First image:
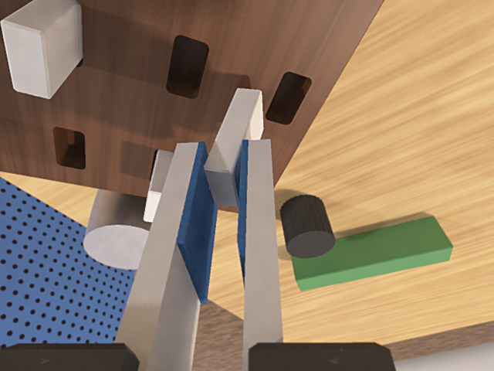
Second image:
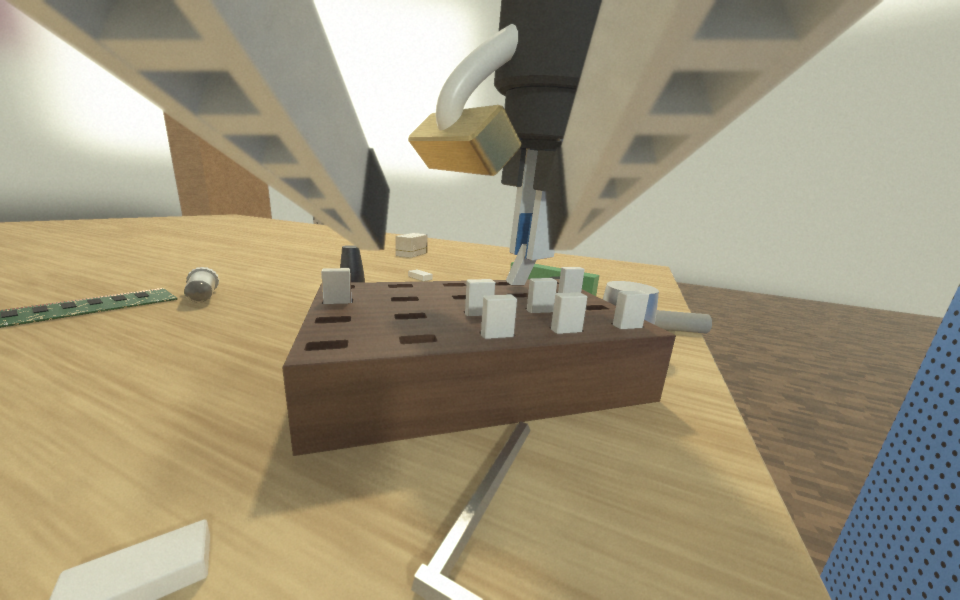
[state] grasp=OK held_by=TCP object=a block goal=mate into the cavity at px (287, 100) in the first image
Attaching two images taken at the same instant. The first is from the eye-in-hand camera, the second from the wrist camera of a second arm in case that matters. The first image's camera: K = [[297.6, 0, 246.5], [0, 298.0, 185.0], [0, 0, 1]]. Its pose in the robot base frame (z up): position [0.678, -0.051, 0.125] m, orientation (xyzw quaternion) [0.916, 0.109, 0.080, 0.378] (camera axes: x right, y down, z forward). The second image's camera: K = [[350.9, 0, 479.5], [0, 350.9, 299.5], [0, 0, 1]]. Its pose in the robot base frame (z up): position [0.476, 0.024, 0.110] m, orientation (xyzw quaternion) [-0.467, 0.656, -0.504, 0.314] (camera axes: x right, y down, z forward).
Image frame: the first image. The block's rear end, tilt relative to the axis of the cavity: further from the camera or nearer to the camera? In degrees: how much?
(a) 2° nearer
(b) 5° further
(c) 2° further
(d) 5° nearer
b
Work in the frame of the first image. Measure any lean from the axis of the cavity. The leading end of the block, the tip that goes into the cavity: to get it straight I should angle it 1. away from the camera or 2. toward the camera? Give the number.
1
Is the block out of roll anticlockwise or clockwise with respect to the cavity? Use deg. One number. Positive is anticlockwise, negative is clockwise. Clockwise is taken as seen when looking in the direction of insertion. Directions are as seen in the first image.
24
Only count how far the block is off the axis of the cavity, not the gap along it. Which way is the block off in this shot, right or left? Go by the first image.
It's off to the left.
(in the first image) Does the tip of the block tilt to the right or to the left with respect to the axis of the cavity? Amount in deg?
19° right
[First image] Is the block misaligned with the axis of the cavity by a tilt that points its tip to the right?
Yes
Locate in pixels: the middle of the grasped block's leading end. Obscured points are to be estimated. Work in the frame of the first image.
(251, 109)
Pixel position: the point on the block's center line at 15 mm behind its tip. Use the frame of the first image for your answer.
(237, 145)
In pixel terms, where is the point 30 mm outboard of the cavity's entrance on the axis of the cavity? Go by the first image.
(308, 166)
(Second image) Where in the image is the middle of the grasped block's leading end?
(514, 283)
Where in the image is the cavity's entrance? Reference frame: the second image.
(503, 283)
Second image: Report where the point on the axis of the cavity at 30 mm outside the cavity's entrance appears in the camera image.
(506, 244)
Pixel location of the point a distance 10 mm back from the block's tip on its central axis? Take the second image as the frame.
(520, 271)
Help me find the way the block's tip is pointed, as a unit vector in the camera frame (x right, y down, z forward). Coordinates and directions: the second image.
[-0.36, 0.83, 0.42]
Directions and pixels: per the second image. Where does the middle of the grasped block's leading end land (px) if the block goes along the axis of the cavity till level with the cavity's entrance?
(514, 287)
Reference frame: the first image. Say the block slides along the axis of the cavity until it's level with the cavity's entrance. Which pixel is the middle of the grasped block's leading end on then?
(250, 103)
